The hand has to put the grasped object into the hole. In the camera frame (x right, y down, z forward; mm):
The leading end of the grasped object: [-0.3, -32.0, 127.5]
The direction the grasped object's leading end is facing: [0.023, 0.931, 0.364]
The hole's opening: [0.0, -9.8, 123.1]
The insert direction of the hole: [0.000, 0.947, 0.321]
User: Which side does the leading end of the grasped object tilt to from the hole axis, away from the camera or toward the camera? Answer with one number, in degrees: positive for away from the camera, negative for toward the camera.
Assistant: 3
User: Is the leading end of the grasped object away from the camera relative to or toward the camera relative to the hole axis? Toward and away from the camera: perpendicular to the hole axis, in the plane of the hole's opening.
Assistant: away
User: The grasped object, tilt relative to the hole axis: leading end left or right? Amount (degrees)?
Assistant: right, 1°
